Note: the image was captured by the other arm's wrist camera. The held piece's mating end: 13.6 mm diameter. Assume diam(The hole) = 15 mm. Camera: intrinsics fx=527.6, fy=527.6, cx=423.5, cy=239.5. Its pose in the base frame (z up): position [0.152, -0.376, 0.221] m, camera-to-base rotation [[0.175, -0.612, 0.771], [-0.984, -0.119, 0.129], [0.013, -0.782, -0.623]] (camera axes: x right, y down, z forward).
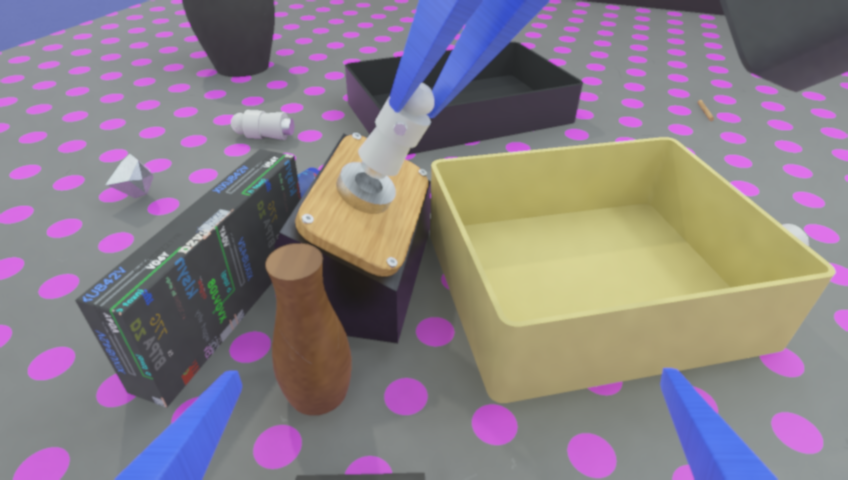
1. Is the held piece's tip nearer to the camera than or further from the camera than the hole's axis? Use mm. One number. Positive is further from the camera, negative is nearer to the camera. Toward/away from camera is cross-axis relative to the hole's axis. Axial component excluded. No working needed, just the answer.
1

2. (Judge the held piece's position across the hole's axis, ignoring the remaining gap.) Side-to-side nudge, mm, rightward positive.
1 mm

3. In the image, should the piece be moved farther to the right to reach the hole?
Yes

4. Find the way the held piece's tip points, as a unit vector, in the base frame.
[-0.12, 0.49, -0.86]

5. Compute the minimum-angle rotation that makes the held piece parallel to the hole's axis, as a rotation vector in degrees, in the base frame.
[-2, -6, -3]

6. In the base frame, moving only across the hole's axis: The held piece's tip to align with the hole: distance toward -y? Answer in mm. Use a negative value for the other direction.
1

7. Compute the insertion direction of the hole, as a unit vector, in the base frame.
[0.00, 0.45, -0.89]

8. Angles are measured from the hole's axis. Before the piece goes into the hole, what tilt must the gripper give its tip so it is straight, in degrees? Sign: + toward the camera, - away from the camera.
-7°

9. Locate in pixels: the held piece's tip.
[373, 170]

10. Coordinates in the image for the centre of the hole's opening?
[368, 182]

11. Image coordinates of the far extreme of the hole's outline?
[373, 175]

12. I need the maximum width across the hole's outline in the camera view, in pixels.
31

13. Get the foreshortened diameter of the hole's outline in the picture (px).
18

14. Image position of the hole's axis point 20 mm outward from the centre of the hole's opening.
[385, 152]

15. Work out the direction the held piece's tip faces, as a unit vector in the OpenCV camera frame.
[-0.51, 0.69, 0.51]

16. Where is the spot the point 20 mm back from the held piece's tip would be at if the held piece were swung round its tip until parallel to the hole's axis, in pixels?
[390, 139]

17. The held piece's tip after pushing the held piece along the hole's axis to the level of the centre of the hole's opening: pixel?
[367, 180]
